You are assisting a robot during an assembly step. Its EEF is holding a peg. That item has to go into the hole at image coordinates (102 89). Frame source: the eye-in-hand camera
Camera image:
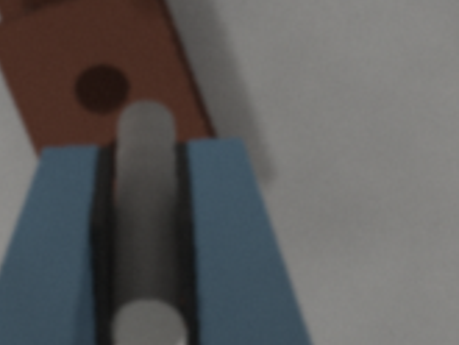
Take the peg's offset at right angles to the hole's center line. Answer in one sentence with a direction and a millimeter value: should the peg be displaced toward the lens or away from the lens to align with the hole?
It should be displaced 1.0 mm away from the lens.
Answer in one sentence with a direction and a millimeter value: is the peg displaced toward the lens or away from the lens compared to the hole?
It is displaced 1.0 mm toward the lens.
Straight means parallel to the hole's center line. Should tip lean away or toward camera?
away
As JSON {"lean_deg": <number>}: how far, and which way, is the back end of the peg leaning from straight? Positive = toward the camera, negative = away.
{"lean_deg": -2}
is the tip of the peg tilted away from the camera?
no
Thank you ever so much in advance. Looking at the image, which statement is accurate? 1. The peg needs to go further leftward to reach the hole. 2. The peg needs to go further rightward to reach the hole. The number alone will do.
1
